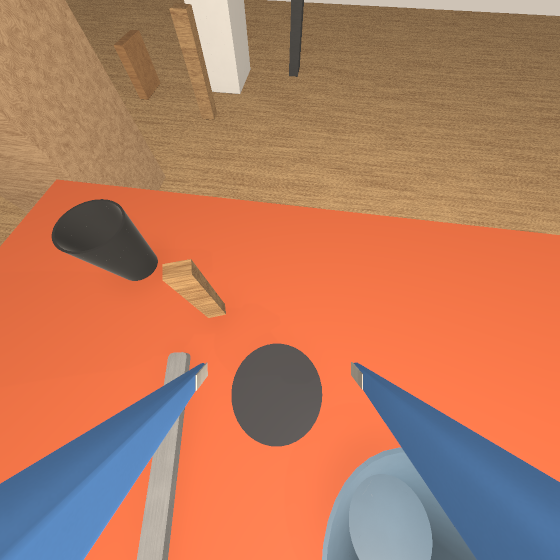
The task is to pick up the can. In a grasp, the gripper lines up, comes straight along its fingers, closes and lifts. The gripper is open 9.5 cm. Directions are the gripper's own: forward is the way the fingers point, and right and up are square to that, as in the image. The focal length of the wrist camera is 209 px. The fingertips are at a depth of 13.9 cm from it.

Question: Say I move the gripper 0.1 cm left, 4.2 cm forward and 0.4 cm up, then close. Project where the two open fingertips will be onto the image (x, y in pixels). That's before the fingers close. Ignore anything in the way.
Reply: (223, 344) and (333, 343)

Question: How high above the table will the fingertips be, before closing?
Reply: 10.7 cm

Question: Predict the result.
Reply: It slips out of the fingers as they lift.

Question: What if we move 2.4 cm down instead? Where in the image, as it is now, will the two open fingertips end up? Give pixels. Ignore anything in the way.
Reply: (207, 405) and (351, 404)

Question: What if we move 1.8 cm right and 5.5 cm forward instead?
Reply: (247, 343) and (350, 343)

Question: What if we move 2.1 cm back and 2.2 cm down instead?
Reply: (195, 424) and (363, 423)

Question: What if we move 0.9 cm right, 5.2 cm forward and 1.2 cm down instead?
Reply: (236, 358) and (340, 357)
